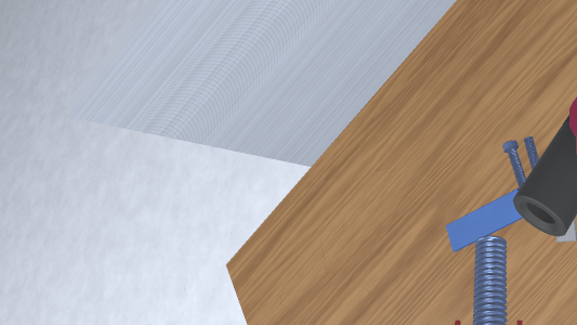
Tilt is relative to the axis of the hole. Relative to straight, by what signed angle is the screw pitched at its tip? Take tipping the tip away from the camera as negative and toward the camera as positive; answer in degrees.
-8°
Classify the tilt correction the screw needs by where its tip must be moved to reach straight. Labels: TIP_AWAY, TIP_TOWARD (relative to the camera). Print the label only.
TIP_TOWARD
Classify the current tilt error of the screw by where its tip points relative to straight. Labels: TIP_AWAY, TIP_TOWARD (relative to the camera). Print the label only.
TIP_AWAY
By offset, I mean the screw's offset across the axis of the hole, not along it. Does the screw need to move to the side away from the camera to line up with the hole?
Yes
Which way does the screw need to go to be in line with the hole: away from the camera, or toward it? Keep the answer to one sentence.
It needs to go away from the camera.
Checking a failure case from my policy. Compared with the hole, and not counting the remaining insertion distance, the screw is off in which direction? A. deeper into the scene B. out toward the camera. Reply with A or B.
B
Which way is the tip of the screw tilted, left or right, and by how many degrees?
Left, 32 degrees
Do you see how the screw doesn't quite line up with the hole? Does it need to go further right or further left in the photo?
It needs to go further right.
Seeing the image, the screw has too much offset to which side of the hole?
The left
